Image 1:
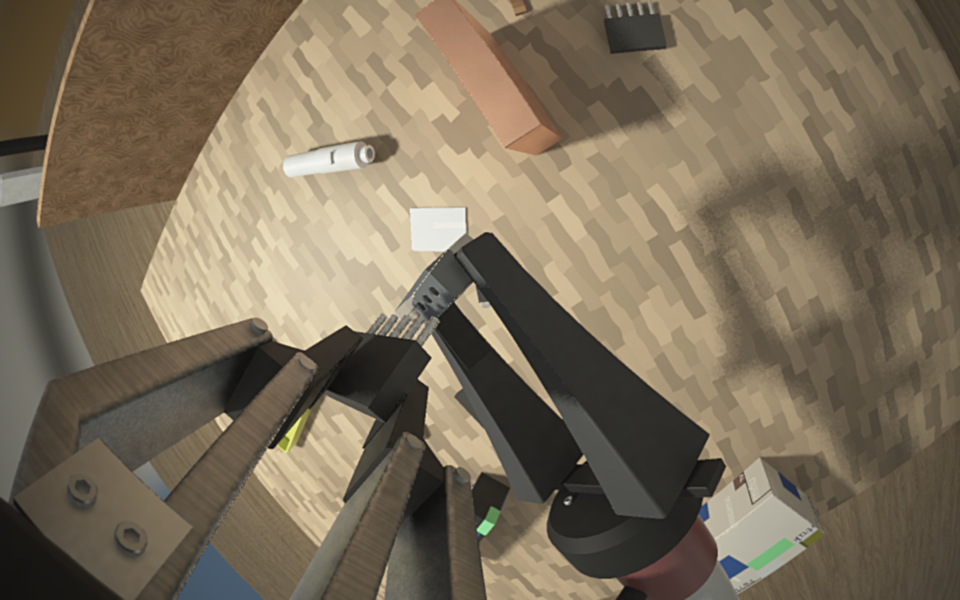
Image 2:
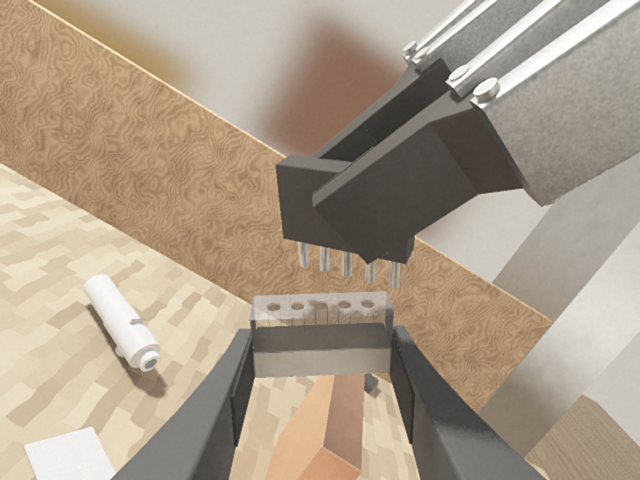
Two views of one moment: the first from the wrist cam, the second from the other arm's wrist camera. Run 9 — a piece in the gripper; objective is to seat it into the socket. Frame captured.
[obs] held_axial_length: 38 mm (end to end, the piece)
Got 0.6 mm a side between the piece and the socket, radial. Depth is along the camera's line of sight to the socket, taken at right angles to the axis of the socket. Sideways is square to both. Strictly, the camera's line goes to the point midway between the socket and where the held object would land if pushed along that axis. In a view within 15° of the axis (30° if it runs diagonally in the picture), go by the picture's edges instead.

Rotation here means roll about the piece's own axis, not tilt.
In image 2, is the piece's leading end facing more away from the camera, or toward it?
Away
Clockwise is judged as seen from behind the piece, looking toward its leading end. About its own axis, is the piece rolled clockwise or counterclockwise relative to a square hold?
Clockwise
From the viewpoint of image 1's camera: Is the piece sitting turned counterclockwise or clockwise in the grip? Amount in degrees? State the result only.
Clockwise, 28°
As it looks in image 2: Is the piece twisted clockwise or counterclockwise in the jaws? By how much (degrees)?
Clockwise, 28°
